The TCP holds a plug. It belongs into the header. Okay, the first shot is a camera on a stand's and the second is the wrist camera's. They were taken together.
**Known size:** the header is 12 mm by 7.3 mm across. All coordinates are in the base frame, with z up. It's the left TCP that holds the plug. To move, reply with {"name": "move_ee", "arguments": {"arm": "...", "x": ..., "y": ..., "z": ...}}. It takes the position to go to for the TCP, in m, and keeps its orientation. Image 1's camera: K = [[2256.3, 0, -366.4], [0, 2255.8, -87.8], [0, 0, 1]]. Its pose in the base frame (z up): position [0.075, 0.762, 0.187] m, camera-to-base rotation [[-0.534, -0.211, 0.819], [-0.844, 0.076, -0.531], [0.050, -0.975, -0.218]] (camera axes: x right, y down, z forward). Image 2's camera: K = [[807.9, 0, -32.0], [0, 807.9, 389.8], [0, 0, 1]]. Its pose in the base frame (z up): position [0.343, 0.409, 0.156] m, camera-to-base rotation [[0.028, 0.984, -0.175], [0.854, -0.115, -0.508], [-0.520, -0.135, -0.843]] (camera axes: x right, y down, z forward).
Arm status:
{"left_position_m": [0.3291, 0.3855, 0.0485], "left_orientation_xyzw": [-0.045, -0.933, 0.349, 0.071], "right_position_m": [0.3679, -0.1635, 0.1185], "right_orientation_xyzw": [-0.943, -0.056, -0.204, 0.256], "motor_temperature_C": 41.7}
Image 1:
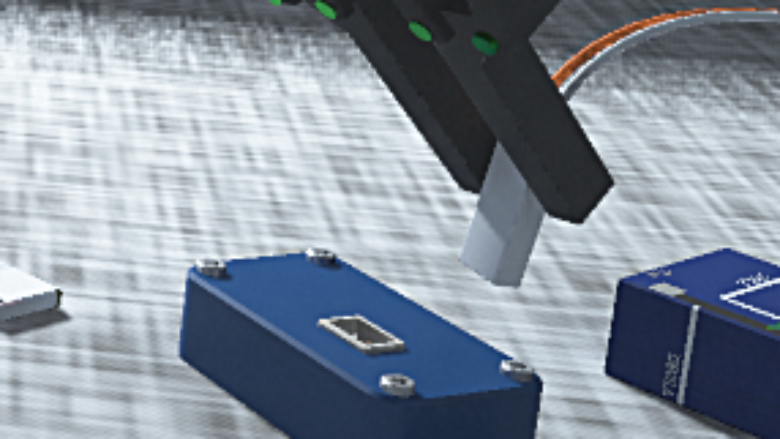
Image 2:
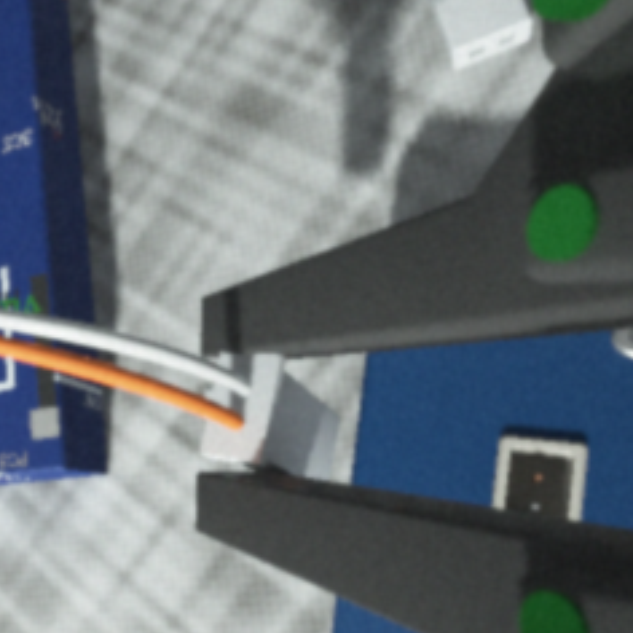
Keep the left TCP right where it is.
{"name": "move_ee", "arguments": {"arm": "left", "x": 0.3291, "y": 0.3855, "z": 0.0485}}
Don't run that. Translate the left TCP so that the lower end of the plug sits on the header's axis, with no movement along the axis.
{"name": "move_ee", "arguments": {"arm": "left", "x": 0.3361, "y": 0.4125, "z": 0.0485}}
